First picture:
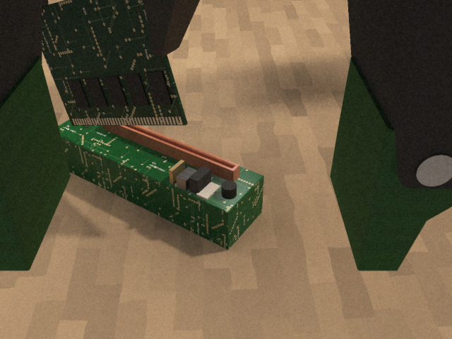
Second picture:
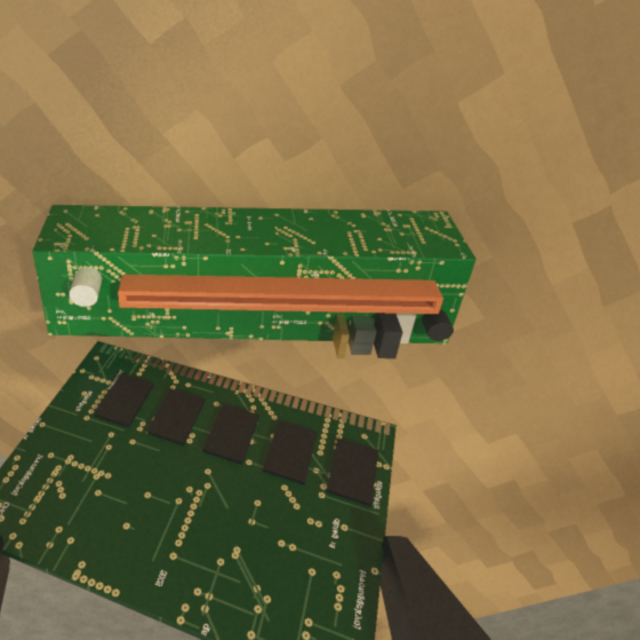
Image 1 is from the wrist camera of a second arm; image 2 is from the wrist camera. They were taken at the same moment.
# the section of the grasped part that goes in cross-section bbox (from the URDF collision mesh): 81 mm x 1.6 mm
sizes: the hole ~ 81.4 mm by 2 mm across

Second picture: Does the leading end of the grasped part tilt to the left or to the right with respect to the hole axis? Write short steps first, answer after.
Leading end at [235, 381]
50 mm back along its center line: [158, 559]
If it were straight, that would be at [242, 585]
The difference has a component of 82.0 px to the left
At about 5.18 px/mm, that's 82.0 / 5.18 = 15.8 mm
Its back end leans asin(15.8 / 50) = 18° that way, so its leading end points to the right
Final answer: right
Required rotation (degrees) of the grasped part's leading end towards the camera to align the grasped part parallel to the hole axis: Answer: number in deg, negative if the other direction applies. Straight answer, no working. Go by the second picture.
6
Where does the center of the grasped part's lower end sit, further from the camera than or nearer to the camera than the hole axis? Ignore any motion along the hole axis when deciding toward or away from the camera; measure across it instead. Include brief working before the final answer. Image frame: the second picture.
The second picture: leading end at [235, 381], hole at [278, 302]
The first picture: leading end at [123, 124], hole at [165, 139]
Let g be the gap along the axis, d the offset away from the second picture's camera, and s the offset to the right in the second picture
s ≈ -13.1 mm
In the second picture it looks 18.9 mm out along the axis: 0.67 g + 0.74 d + 0.05 s = 18.9
In the first picture it looks 8.9 mm out along the axis: 0.83 g - 0.45 d - 0.32 s = 8.9
Solving: g = 13.4 mm, d = 14.3 mm
Final answer: further
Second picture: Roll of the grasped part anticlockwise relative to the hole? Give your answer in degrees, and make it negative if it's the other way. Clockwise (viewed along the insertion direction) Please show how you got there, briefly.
Across its leading end, its midline runs from [103, 344] to [387, 424]
Matched to the hole, that would run from [103, 344] to [387, 424]
So it's rolled about 0°
Final answer: 0
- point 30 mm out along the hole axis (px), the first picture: [160, 86]
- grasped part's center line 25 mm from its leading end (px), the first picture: [105, 74]
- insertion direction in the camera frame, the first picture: [0.01, 0.79, 0.61]
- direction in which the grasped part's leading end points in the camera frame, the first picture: [0.25, 0.88, 0.40]
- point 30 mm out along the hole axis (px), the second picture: [291, 392]
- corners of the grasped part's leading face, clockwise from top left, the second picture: [103, 341], [388, 422], [387, 426], [104, 346]
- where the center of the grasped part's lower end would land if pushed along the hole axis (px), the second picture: [233, 344]
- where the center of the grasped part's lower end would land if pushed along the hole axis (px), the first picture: [127, 147]
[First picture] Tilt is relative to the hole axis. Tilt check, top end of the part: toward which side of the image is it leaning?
Left
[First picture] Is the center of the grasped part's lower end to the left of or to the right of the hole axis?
left
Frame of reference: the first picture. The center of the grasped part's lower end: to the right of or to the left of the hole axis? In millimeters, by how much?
19.1 mm left
